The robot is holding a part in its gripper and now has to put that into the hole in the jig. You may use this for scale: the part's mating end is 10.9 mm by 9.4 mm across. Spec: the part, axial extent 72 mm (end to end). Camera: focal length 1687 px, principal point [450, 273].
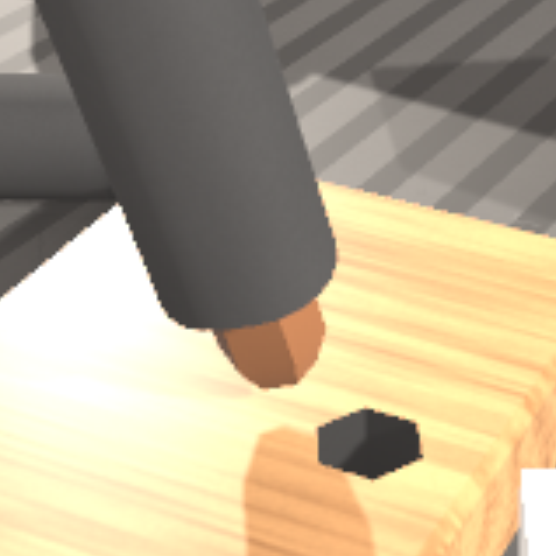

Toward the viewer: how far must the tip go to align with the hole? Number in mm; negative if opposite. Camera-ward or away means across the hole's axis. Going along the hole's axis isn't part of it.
+7.8

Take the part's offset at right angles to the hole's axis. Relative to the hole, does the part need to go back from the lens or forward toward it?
Forward toward the lens, 7.8 mm.

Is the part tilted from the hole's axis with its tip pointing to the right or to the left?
right

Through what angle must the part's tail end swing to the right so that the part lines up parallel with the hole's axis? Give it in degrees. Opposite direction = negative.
+13

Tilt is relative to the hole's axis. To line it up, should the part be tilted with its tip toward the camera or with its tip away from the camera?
Tilt it 7° with its tip toward the camera.

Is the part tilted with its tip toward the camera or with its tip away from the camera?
It's tilted 7° with its tip away from the camera.

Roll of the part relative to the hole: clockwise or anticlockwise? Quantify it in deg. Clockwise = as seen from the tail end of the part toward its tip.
23° anticlockwise

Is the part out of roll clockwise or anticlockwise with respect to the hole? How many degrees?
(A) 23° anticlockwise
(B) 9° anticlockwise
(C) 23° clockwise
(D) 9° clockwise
A

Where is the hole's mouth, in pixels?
[369, 442]

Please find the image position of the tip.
[282, 365]

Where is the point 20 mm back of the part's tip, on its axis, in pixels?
[224, 207]

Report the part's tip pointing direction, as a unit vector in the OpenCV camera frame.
[0.20, 0.75, 0.63]

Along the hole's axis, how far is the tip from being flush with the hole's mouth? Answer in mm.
3.6 mm

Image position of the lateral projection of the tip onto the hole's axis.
[369, 412]

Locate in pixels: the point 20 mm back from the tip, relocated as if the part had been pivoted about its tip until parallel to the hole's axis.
[275, 187]

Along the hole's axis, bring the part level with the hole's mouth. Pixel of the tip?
[283, 395]
